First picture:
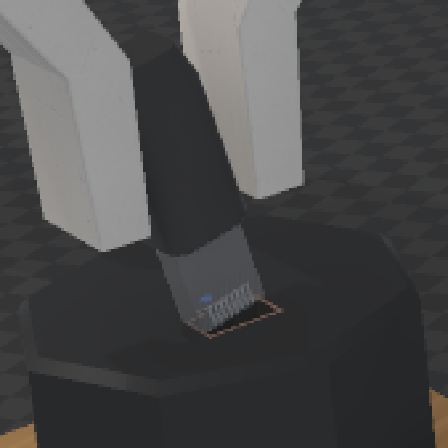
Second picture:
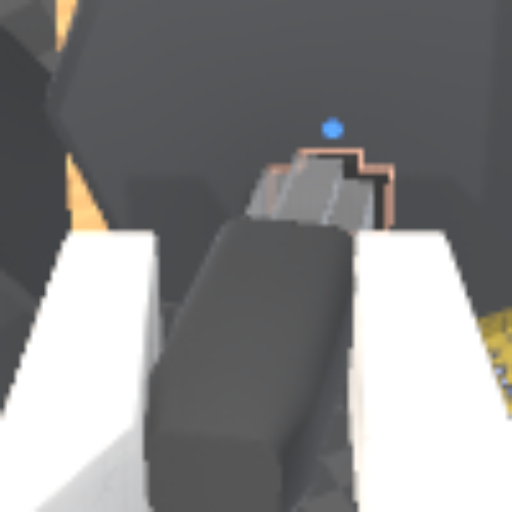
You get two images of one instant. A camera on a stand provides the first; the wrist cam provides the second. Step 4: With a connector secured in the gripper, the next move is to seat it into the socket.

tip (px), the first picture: [224, 309]
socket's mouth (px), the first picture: [233, 316]
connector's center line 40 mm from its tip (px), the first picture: [144, 87]
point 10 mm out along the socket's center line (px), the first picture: [226, 256]
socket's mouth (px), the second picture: [330, 200]
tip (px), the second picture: [319, 203]
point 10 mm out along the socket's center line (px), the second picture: [334, 249]
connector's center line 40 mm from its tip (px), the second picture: [229, 437]
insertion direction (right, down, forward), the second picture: [0.00, -0.55, 0.83]
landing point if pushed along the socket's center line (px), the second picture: [318, 196]
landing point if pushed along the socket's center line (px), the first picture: [225, 318]

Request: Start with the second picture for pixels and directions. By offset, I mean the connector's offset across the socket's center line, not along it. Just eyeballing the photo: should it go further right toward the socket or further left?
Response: It should go further right.

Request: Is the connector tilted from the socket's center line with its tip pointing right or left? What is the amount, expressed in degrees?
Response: right, 13°

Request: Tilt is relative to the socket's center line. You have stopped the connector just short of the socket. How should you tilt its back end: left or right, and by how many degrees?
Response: Right, 13°

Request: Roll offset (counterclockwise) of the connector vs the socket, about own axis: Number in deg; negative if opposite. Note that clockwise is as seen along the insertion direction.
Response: 0

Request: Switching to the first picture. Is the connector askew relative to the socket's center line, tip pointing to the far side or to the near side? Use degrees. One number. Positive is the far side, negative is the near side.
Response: 6

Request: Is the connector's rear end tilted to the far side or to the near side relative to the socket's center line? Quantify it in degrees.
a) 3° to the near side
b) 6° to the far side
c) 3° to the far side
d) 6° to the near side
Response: d

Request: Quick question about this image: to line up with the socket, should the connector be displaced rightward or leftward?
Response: It should be displaced rightward.

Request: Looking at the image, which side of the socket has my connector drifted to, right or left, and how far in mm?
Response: Left, 1.3 mm
